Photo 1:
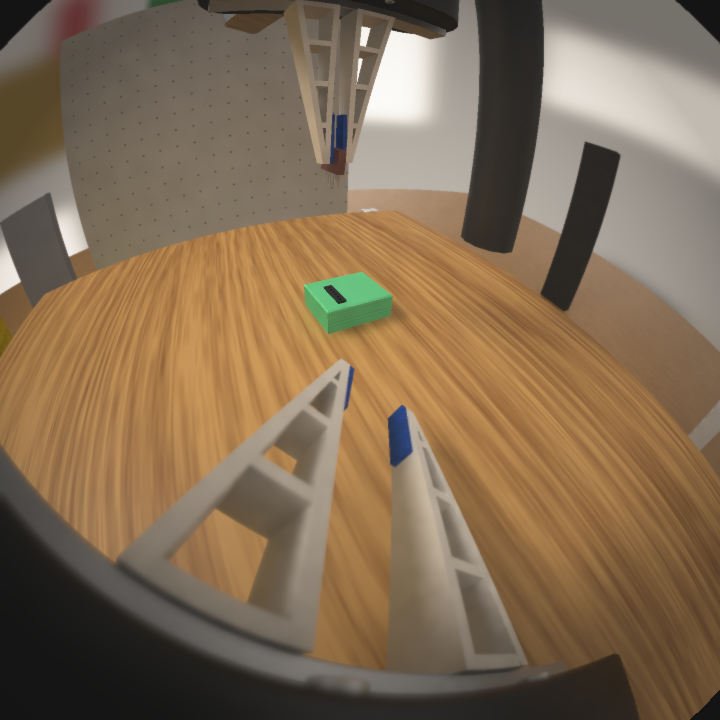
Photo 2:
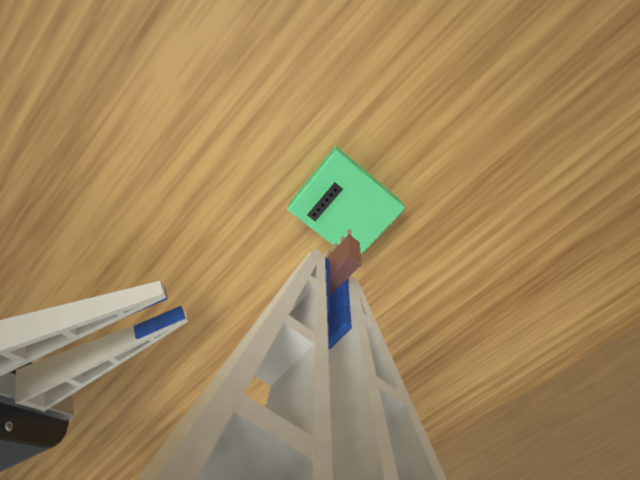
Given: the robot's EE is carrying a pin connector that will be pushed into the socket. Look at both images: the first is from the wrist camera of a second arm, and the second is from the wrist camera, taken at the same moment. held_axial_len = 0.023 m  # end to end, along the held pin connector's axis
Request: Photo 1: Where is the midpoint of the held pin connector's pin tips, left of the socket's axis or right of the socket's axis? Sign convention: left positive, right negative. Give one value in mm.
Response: +2

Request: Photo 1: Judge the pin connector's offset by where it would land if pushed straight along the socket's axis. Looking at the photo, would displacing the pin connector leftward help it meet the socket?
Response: No

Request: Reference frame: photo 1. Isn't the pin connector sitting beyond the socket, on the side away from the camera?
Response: Yes

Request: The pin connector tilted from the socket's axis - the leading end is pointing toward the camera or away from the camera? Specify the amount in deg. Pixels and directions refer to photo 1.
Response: away, 3°
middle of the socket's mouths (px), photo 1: (334, 292)
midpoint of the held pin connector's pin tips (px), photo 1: (331, 186)
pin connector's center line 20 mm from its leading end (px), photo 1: (333, 153)
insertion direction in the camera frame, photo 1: [-0.05, 0.72, 0.69]
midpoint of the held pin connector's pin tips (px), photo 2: (332, 247)
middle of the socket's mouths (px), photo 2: (324, 202)
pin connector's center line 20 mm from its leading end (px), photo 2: (330, 279)
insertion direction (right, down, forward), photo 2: [0.04, -0.38, 0.92]
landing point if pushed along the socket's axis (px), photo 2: (333, 194)
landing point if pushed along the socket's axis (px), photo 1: (331, 288)
